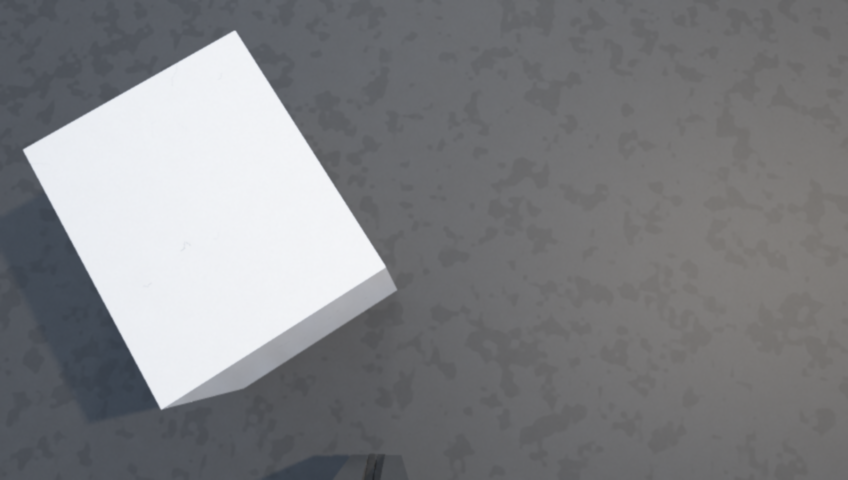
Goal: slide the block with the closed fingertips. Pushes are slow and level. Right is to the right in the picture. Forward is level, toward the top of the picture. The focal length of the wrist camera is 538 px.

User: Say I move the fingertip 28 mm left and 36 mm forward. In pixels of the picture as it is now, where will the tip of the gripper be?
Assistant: (260, 309)

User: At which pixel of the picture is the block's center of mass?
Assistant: (239, 231)

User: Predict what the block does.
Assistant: It slides, and turns clockwise by about 15° (seen from above).
